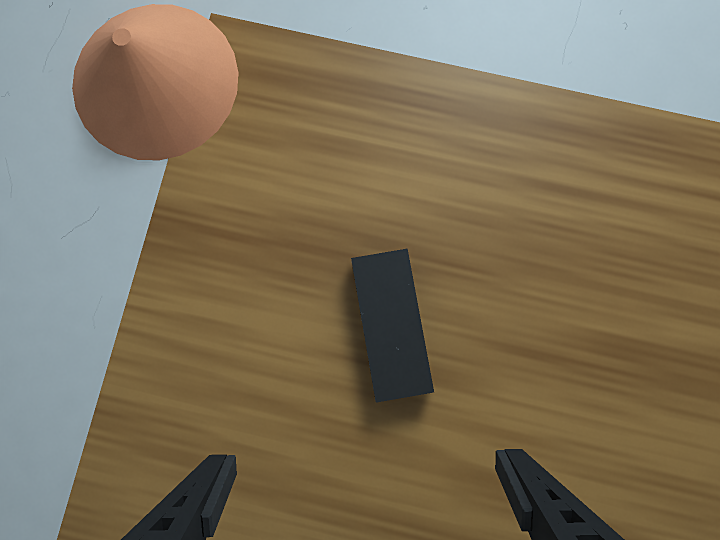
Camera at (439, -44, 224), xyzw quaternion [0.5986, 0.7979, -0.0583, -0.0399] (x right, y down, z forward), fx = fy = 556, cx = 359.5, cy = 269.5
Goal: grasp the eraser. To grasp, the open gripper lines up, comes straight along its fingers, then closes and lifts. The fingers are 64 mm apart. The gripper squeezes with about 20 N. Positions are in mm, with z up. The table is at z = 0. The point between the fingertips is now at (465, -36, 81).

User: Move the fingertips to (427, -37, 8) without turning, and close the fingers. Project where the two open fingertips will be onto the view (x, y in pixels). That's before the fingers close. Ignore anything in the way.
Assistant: (307, 326) and (472, 322)

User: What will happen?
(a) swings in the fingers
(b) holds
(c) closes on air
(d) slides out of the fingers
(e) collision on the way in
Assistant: b

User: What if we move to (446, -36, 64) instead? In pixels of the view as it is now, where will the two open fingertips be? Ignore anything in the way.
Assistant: (271, 384) and (497, 380)
